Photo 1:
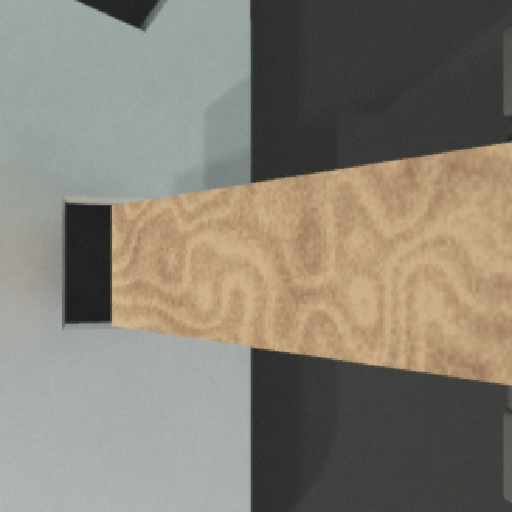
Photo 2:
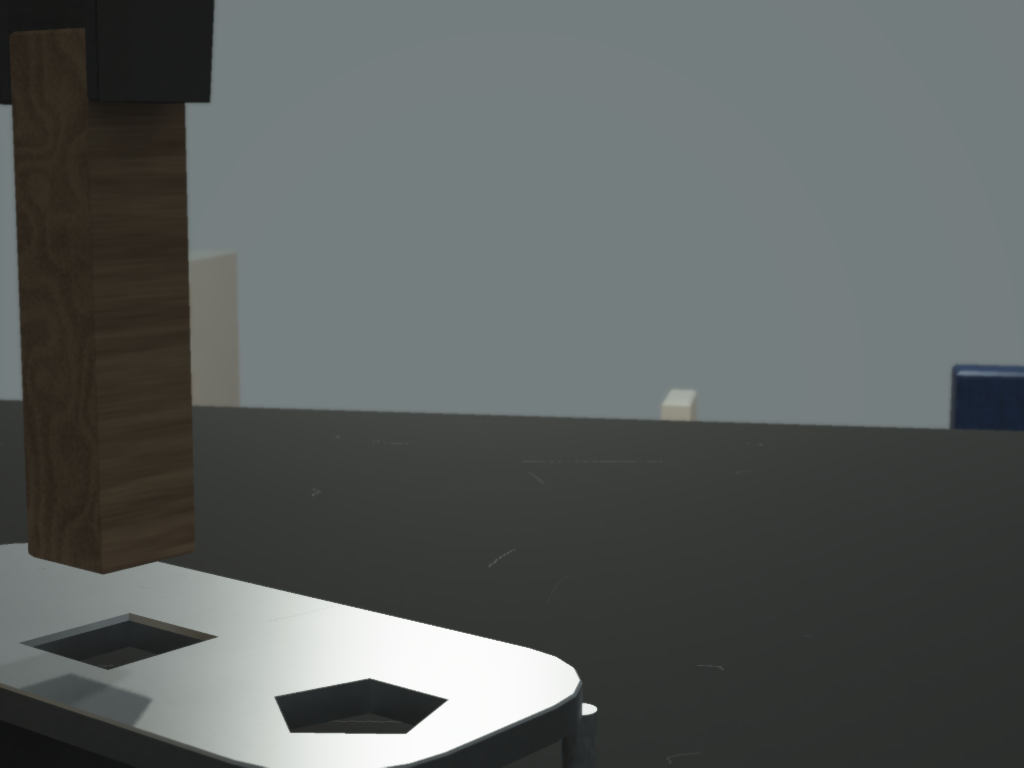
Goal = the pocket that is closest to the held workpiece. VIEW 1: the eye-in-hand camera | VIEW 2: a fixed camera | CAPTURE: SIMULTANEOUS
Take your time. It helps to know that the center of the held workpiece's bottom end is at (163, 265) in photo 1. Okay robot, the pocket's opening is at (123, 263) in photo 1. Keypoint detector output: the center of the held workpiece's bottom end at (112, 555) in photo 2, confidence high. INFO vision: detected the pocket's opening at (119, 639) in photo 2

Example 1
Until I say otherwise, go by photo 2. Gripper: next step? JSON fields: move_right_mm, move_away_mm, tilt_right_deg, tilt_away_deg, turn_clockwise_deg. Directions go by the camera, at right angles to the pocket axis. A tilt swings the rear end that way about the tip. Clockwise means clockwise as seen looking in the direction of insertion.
{"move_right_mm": 0.6, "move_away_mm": 0.0, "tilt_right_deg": 0, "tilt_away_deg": 0, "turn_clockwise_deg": 0}
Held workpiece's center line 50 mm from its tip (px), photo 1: (411, 264)
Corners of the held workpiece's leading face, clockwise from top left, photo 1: (113, 209), (212, 211), (212, 319), (113, 322)
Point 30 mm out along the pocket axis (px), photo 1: (222, 262)
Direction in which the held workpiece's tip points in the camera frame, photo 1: [-0.34, 0.00, 0.94]
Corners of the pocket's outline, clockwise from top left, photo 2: (26, 642), (128, 615), (211, 637), (108, 667)
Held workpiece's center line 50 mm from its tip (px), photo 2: (102, 213)
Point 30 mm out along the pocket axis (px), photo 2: (113, 440)
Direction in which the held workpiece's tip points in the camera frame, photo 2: [0.00, 0.99, 0.14]
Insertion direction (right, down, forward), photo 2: [0.00, 0.99, 0.14]
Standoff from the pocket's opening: 1.3 cm
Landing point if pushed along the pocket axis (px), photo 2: (115, 640)
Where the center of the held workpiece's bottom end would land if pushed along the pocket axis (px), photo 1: (126, 265)
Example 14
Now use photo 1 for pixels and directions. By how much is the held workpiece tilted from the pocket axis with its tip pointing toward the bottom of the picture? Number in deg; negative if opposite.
0
